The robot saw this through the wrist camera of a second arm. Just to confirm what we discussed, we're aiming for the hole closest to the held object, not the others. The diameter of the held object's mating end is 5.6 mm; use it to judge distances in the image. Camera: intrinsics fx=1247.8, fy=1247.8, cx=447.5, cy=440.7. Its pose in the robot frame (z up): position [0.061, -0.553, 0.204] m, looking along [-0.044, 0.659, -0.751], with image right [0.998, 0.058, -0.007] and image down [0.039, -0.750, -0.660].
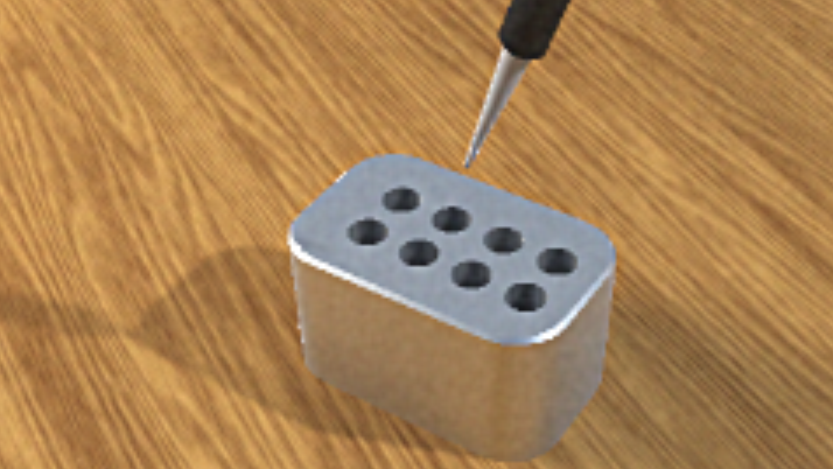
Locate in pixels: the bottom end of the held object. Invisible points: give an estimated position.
(466, 165)
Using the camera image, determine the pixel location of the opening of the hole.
(471, 274)
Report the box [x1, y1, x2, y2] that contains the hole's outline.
[450, 260, 492, 288]
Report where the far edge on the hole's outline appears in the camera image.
(471, 260)
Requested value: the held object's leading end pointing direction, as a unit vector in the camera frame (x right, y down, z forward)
[-0.33, 0.60, 0.73]
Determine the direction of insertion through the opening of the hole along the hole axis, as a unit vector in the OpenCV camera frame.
[0.01, 0.66, 0.75]
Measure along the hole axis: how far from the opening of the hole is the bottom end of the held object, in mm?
26 mm
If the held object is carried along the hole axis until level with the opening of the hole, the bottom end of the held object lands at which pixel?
(466, 270)
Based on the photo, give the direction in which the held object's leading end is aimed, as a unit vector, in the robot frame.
[-0.34, 0.01, -0.94]
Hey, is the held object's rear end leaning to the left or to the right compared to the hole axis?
Right
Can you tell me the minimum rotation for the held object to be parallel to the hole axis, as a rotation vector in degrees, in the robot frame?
[-1, -20, 0]
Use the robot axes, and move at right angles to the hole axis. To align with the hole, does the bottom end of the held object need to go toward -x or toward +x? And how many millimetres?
+x, 1 mm
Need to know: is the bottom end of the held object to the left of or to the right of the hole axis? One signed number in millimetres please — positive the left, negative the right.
1
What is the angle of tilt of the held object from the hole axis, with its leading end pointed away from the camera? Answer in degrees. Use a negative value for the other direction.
2
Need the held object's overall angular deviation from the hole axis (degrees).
20 deg
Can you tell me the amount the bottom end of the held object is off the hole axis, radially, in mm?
2 mm
